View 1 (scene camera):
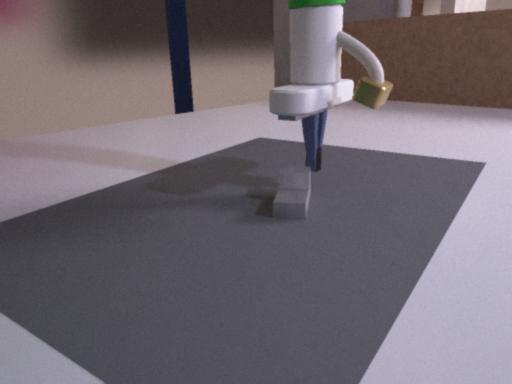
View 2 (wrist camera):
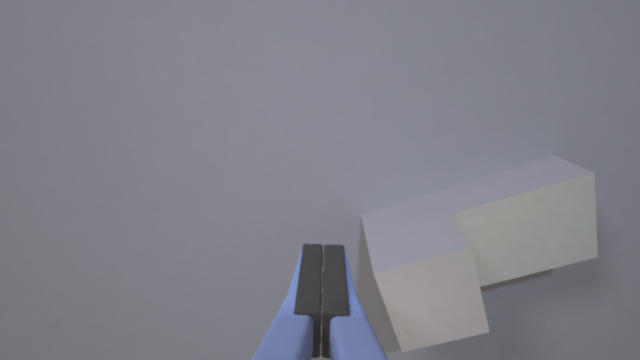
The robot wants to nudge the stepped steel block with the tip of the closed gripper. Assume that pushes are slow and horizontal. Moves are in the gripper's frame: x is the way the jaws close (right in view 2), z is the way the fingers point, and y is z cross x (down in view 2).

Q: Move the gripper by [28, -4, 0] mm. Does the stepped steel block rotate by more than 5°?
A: Yes

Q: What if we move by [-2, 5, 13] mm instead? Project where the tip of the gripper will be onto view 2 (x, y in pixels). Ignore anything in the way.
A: [319, 252]
